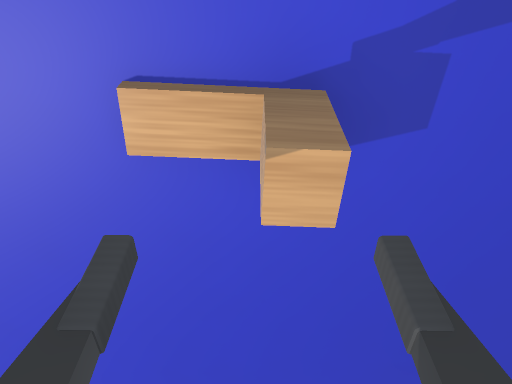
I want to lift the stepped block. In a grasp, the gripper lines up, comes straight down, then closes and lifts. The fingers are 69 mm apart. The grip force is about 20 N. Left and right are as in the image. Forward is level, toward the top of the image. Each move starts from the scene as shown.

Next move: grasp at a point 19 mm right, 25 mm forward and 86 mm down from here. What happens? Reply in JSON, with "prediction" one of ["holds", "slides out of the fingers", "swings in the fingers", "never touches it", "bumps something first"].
{"prediction": "never touches it"}

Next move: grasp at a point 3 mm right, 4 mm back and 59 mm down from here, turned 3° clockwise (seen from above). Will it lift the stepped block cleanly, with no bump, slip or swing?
Yes.

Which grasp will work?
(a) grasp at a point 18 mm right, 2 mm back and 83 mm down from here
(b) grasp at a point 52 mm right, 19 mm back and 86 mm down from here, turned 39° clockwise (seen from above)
(a)

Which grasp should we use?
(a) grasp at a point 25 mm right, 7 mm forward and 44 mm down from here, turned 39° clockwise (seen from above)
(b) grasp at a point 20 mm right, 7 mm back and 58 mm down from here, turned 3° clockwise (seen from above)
(b)

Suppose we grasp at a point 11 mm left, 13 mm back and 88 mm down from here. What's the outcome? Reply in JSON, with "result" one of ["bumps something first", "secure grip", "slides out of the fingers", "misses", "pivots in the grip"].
{"result": "bumps something first"}

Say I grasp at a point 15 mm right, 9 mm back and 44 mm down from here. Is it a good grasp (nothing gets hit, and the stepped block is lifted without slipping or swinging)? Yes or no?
Yes
